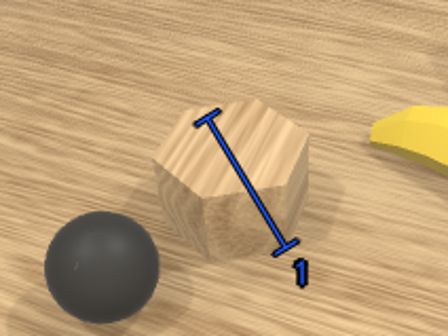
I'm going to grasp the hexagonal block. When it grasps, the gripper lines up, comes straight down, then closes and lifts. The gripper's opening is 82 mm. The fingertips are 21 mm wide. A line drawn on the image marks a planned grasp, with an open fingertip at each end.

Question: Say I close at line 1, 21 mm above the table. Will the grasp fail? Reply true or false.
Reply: false
